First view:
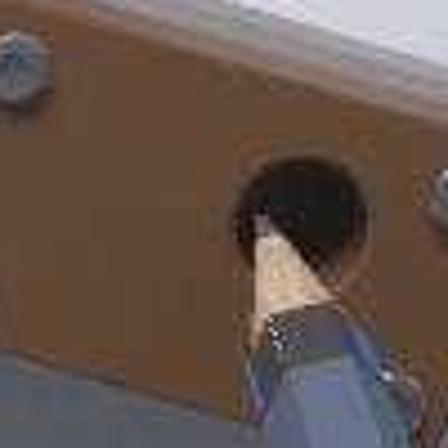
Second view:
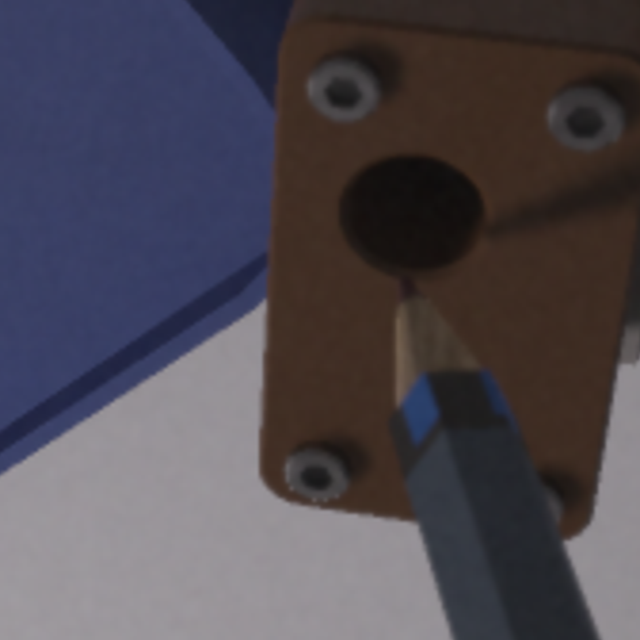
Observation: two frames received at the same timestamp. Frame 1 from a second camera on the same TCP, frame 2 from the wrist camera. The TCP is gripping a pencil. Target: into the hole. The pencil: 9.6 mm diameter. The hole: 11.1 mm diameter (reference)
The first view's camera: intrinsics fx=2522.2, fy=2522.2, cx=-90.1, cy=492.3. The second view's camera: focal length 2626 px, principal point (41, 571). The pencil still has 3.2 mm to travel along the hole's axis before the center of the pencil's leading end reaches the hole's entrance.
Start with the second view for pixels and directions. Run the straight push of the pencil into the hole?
Not yet. Tilt the pencil's tail end 14.9° left and 12.3° away from the camera, pivoting on its leading end. Move the pencil 4 mm towards the camera. Then guide it straight in.
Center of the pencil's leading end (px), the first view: (261, 219)
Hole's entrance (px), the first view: (302, 228)
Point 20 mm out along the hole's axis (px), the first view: (327, 268)
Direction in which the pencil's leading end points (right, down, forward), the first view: [-0.04, -0.55, 0.84]
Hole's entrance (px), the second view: (415, 218)
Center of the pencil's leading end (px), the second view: (404, 281)
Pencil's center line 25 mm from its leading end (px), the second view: (458, 439)
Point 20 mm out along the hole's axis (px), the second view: (377, 372)
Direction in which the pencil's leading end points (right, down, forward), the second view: [-0.04, -0.55, 0.84]
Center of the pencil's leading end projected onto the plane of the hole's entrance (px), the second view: (409, 258)
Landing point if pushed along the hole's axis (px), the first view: (258, 214)
